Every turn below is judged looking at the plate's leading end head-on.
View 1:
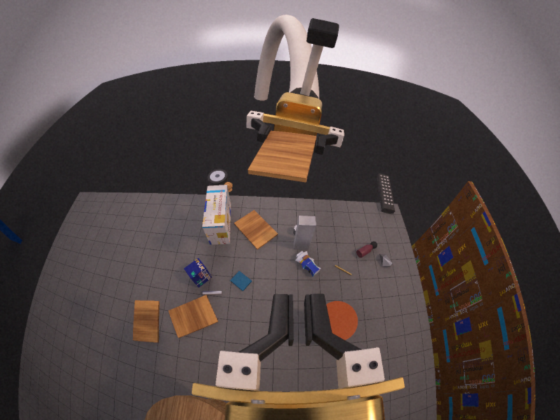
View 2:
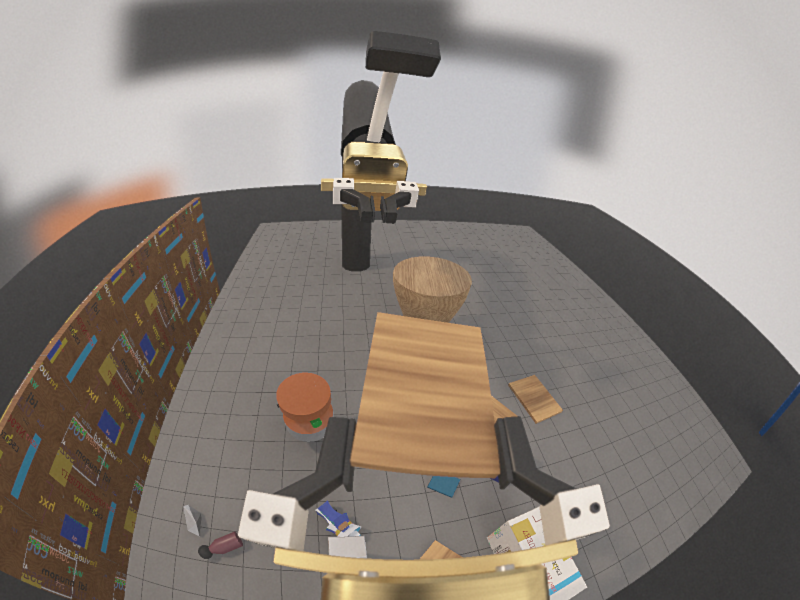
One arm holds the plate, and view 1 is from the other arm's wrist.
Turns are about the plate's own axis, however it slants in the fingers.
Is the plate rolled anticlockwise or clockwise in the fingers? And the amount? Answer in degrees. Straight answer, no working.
8° anticlockwise
